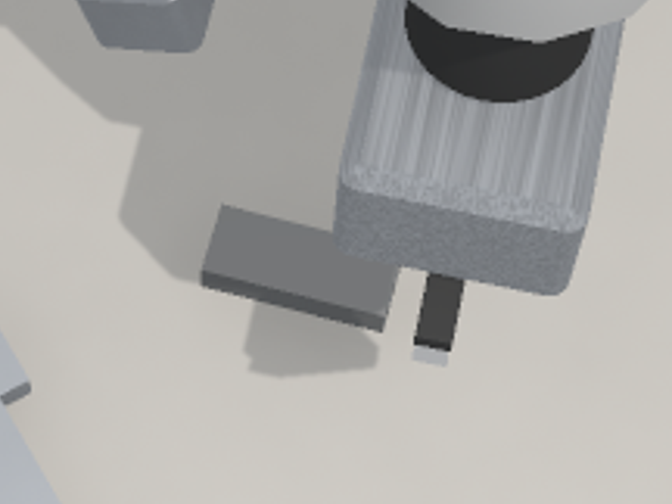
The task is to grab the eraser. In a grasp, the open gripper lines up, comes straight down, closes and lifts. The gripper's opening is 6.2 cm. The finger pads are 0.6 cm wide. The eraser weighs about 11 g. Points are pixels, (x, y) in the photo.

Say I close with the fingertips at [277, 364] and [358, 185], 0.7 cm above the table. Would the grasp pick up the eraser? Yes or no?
Yes
